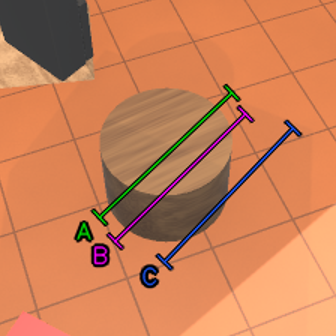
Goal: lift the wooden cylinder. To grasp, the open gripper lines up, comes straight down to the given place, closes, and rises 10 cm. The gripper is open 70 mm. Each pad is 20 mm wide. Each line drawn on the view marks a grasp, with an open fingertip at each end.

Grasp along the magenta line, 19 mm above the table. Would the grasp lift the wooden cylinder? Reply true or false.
true
